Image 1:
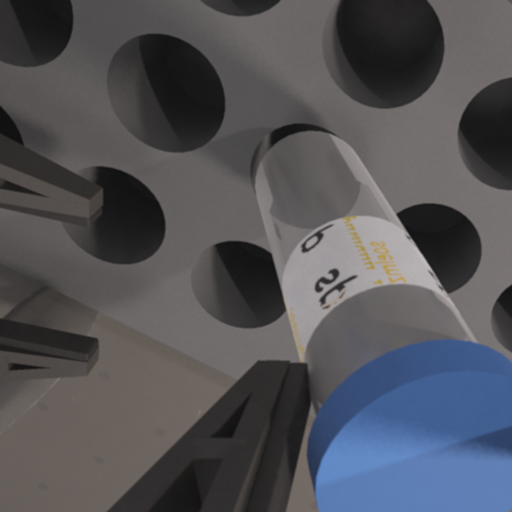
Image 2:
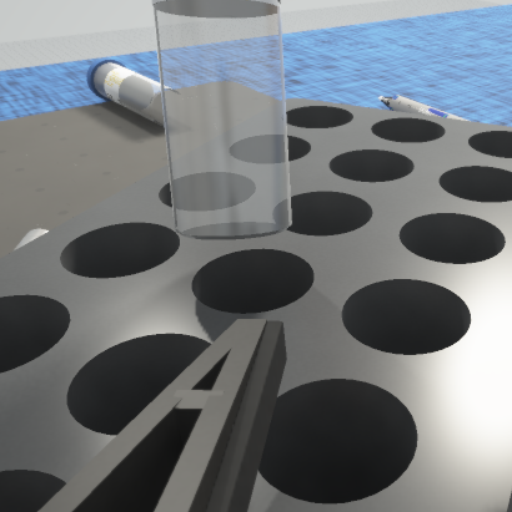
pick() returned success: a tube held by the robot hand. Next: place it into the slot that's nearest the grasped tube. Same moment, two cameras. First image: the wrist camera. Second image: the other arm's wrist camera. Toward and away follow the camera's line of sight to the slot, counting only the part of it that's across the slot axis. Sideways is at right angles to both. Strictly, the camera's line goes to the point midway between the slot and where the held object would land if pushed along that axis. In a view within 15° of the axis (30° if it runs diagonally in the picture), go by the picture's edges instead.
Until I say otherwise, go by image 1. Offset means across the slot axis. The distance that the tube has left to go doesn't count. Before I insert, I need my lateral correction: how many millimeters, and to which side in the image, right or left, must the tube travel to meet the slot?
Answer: 1.5 mm, left
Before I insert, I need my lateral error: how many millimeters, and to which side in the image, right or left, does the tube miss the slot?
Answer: 1.5 mm, right
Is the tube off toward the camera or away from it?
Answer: toward
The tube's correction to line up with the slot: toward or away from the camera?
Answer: Away
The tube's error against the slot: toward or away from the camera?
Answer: Toward
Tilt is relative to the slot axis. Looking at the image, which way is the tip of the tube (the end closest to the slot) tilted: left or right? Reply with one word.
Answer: left
